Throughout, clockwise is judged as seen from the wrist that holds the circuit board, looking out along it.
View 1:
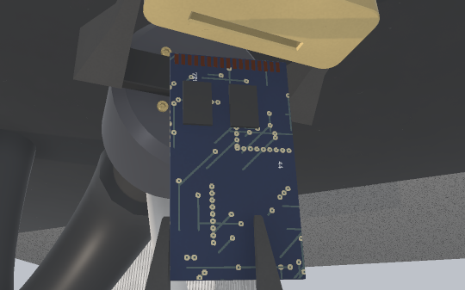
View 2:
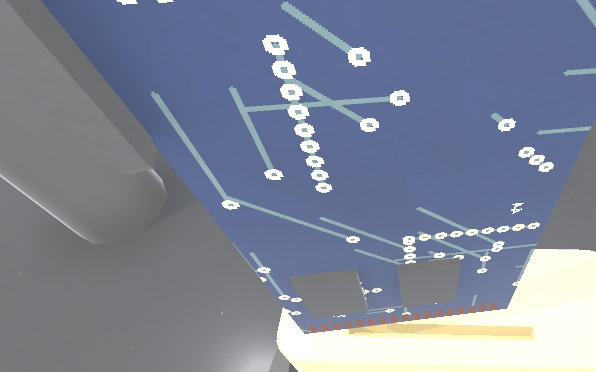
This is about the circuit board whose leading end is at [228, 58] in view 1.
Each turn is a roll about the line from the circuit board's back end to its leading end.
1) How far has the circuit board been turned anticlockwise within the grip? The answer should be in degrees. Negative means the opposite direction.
-11.3
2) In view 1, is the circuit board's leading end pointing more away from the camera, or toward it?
away
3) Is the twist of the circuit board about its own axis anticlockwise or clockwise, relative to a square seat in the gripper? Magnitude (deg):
11.3° clockwise
